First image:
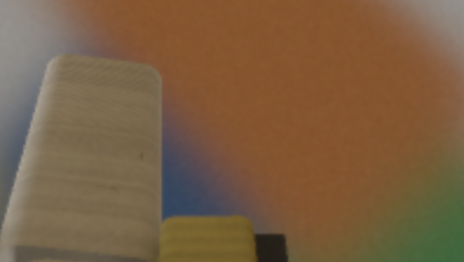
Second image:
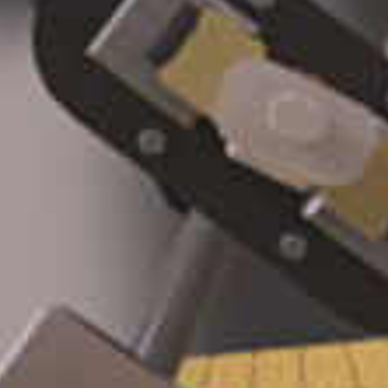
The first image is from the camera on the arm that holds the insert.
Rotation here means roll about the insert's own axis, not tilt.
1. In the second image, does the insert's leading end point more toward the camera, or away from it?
Toward
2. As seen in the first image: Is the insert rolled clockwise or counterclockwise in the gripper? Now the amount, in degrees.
11° clockwise
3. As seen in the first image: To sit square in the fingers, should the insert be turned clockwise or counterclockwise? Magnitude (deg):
11° counterclockwise
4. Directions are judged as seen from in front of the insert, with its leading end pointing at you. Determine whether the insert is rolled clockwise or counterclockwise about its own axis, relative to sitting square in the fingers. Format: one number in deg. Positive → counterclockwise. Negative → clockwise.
11
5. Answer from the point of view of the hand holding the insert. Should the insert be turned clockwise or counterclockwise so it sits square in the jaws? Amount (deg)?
11° counterclockwise
